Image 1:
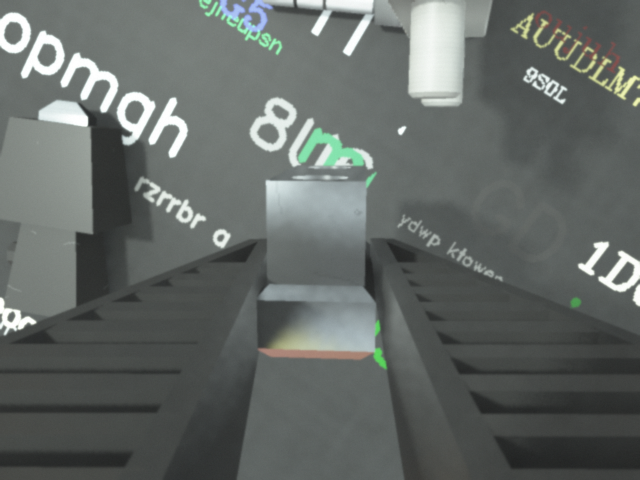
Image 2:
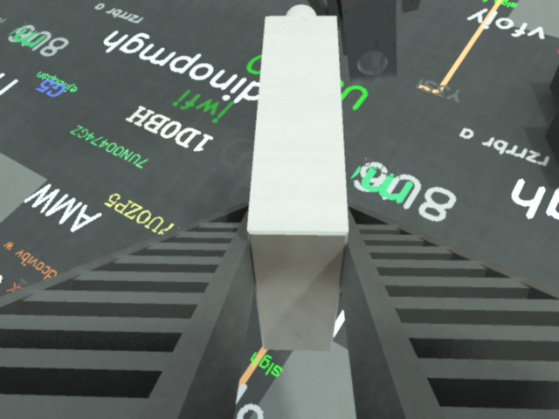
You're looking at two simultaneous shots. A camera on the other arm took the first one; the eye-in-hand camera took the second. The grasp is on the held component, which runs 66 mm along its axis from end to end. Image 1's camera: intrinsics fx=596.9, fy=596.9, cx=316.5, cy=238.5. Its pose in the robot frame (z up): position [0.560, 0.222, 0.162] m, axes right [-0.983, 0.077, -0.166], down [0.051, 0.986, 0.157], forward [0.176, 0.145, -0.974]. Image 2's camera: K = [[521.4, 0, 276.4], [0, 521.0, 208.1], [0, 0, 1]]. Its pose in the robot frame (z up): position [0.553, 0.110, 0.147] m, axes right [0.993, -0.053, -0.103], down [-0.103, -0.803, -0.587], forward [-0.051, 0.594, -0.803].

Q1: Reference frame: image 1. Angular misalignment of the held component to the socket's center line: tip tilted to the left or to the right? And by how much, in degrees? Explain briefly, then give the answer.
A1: Tip at (438, 102)
10 mm back along its center line: (441, 36)
If it were straight, that would be at (440, 36)
The difference has a component of 0.2 px to the right
At about 6.56 px/mm, that's 0.2 / 6.56 = 0.0 mm
Its rear end leans asin(0.0 / 10) = 0° that way
Answer: 0°
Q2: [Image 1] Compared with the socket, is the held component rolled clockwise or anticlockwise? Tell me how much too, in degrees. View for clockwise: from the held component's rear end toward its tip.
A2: Clockwise, 10°
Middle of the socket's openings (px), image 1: (324, 171)
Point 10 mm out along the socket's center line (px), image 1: (325, 108)
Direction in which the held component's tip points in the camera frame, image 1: [-0.01, 0.98, 0.18]
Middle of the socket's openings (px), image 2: (369, 22)
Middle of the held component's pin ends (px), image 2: (300, 63)
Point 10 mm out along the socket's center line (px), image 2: (372, 46)
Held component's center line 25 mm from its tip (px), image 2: (299, 134)
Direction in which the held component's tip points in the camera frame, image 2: [0.04, -0.80, 0.60]
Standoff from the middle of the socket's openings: 11.0 mm
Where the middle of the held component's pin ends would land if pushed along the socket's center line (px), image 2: (301, 36)
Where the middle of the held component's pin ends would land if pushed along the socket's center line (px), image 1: (435, 172)
